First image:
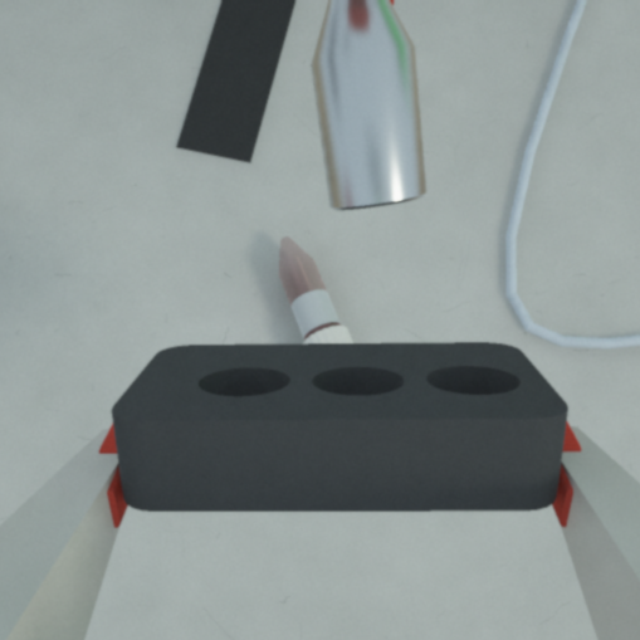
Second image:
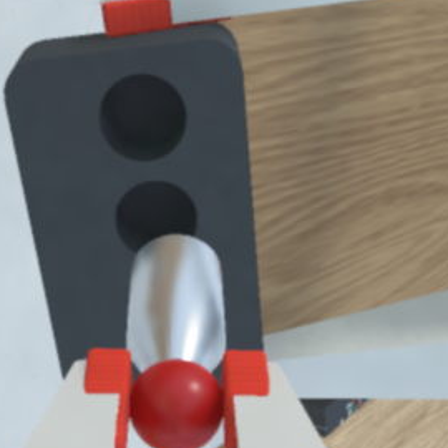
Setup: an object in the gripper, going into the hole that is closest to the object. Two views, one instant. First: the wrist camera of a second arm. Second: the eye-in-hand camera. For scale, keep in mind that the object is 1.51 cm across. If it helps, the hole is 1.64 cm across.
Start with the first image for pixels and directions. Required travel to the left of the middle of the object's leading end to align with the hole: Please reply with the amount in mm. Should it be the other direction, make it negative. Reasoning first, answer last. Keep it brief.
Leading end at (378, 202), hole at (358, 380)
Gap along the axis ≈ 30.3 mm
Pushed straight in, it lands at (374, 388)
Its miss has a component of 16.7 px to the right
Scale that way ≈ 5.74 px/mm
Offset = 16.7 / 5.74 = 2.9 mm
Answer: 2.9
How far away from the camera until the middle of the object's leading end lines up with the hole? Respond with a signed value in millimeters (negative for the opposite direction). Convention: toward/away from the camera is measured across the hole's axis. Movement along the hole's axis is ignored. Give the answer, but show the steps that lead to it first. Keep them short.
The first image: leading end at (378, 202), hole at (358, 380)
The second image: leading end at (176, 272), hole at (156, 220)
Let g be the gap along the axis, d the offset away from the first image's camera, and s the offset to the right in the first image
s ≈ 2.9 mm
In the first image it looks 27.4 mm out along the axis: 0.95 g + 0.31 d = 27.4
In the second image it looks 3.9 mm across the axis (right is positive): -0.99 d - 0.14 s = 3.9
Solving: g = 30.3 mm, d = -4.3 mm
Answer: 4.3
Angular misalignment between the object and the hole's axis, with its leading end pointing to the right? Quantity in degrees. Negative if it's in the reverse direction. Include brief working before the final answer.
Leading end at (378, 202)
20 mm back along its center line: (362, 57)
If it were straight, that would be at (380, 55)
The difference has a component of 17.9 px to the left
At about 6.97 px/mm, that's 17.9 / 6.97 = 2.6 mm
Its back end leans asin(2.6 / 20) = 7° that way, so its leading end points to the right
Answer: 7
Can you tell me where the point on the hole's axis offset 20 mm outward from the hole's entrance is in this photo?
(359, 265)
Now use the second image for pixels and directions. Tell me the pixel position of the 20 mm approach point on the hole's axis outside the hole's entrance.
(153, 263)
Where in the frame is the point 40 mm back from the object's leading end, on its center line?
(176, 432)
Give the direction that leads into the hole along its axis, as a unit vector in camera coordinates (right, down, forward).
[0.02, -0.54, 0.84]
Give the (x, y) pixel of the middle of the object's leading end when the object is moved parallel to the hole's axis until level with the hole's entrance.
(177, 205)
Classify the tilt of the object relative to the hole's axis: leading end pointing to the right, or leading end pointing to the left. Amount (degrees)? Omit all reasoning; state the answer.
Left, 1 degree
